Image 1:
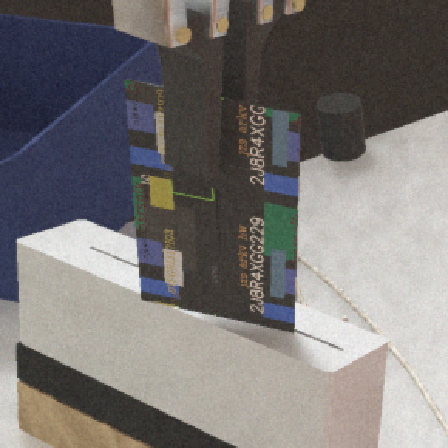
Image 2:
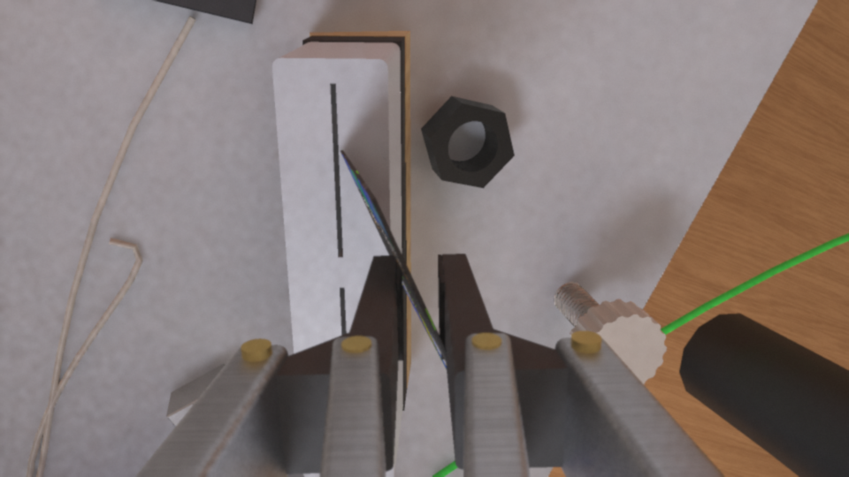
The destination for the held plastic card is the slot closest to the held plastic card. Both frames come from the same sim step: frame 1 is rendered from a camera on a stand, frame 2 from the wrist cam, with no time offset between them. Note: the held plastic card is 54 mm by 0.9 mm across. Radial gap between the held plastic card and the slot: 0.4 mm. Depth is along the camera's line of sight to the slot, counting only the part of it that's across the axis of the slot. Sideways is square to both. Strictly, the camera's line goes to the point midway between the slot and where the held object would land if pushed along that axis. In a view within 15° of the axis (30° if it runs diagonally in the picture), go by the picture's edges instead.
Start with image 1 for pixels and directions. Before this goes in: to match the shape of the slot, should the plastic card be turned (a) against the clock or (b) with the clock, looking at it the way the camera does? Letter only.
b

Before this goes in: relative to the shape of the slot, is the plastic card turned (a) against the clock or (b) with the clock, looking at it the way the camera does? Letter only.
a

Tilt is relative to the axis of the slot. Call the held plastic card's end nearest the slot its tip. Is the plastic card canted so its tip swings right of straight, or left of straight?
Right

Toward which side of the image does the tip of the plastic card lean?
Right

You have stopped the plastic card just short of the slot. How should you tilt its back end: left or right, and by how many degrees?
Right, 2°

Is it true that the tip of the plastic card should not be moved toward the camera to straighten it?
No

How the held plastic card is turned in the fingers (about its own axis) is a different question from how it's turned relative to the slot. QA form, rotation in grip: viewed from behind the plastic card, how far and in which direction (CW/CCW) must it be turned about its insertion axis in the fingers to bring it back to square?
22° CW

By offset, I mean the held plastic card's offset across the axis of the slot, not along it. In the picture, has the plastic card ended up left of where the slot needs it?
Yes

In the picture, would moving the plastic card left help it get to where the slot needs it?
No
